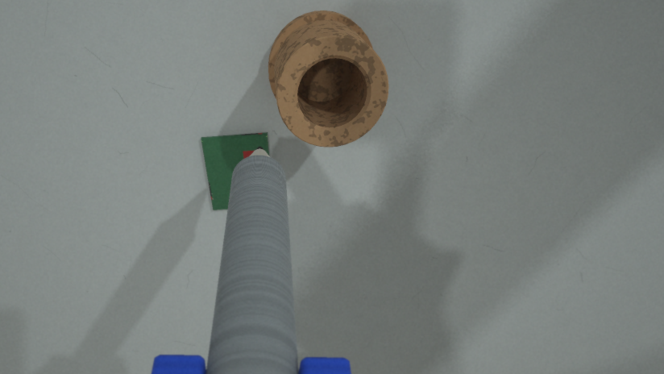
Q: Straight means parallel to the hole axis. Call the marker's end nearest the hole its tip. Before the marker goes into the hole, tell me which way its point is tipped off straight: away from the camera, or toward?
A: Toward
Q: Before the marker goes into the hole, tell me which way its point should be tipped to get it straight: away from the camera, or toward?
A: Away
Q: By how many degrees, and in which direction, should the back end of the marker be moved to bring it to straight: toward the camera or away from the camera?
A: 2°, toward the camera
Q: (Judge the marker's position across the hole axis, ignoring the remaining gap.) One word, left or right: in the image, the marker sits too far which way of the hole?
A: left
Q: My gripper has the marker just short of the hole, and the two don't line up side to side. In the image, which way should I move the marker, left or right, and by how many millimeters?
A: Right, 25 mm
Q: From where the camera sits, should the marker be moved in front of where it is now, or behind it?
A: in front
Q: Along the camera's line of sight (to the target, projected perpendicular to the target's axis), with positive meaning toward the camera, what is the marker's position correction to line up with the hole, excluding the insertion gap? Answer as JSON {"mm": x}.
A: {"mm": 12}
